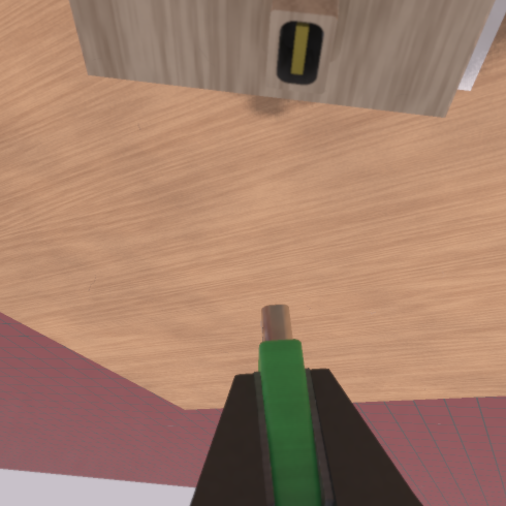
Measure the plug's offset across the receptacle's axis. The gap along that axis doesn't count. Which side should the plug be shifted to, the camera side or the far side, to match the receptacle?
The camera side, 62.5 mm.
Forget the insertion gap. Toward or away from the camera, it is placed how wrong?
Too far away from the camera
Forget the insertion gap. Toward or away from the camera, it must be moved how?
Toward the camera
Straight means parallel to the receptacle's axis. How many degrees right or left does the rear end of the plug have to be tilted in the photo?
13° left.
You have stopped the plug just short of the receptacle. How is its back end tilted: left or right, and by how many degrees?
Right, 13°
